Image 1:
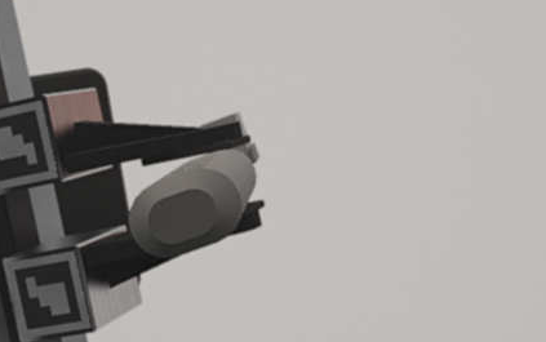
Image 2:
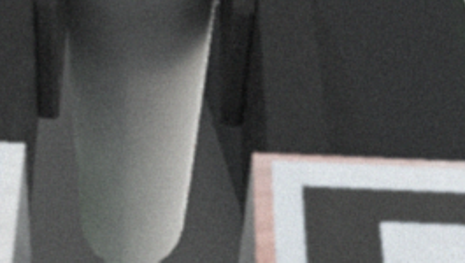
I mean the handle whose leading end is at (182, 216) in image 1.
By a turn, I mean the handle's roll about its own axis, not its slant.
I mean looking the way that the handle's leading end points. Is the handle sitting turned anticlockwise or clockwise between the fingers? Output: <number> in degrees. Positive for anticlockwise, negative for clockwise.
-8
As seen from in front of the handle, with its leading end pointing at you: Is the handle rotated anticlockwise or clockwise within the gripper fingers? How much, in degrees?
anticlockwise, 8 degrees
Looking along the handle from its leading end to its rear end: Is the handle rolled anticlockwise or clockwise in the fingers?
anticlockwise
